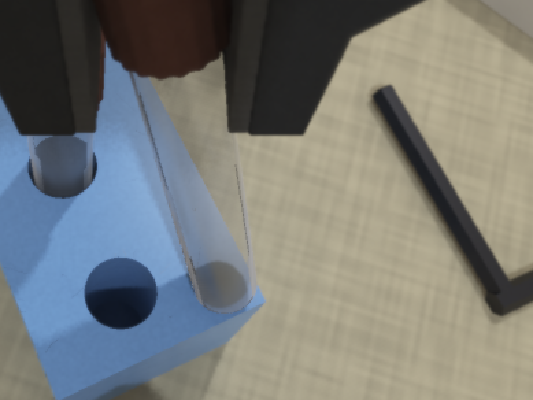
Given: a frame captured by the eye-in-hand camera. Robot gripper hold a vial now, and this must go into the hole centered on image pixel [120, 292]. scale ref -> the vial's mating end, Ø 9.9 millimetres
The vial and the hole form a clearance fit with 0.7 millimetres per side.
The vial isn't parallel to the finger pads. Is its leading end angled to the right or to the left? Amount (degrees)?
Right, 9 degrees
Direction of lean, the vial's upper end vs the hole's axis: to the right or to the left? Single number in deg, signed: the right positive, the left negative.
-14
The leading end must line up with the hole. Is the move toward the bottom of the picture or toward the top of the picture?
Down
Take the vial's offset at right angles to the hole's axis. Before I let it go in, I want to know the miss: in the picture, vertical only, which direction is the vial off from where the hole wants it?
Up
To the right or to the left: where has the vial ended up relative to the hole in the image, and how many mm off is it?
To the right, 16 mm
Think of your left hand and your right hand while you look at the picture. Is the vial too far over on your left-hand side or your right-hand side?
It's too far over on the right-hand side.
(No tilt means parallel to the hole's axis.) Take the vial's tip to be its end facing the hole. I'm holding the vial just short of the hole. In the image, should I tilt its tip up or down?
Up
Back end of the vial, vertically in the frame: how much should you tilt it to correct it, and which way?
11°, down
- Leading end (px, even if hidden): (225, 286)
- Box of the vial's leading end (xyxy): [197, 260, 254, 312]
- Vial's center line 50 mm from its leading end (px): (181, 82)
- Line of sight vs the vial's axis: 25 degrees
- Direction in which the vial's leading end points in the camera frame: [0.15, 0.57, 0.81]
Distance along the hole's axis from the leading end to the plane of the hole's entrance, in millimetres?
Hard to tell when looking along the axis: probably 0 to 5 mm. A side view would help.
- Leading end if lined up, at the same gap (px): (121, 290)
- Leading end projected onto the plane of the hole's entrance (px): (224, 288)
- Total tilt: 18 degrees
